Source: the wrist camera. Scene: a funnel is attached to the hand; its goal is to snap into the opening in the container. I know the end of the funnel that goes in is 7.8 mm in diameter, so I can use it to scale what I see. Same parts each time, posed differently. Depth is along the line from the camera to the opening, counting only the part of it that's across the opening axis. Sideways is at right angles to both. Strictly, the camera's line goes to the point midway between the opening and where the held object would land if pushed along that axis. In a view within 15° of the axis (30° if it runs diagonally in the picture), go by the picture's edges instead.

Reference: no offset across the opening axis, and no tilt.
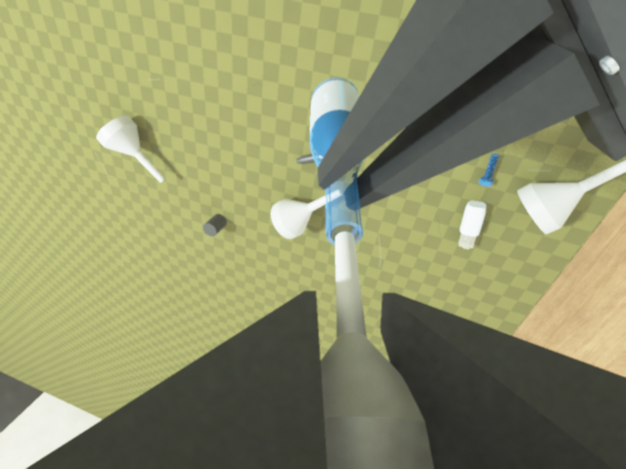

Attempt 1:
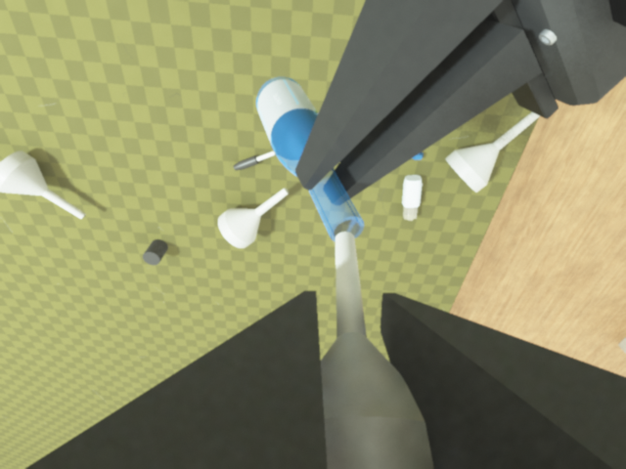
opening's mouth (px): [347, 230]
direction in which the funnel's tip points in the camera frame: [0.02, -0.73, 0.68]
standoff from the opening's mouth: 2.9 mm
